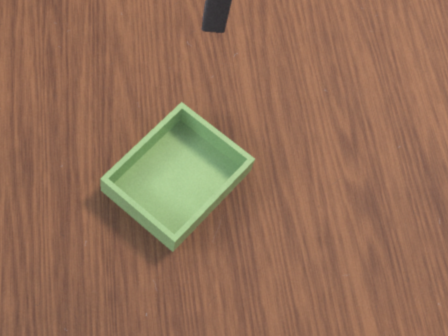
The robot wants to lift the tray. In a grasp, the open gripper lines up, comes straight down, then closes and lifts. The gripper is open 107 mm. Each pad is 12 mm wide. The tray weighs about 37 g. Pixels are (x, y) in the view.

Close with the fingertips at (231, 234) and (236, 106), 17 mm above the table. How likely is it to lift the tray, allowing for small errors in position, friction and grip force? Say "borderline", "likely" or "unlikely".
unlikely
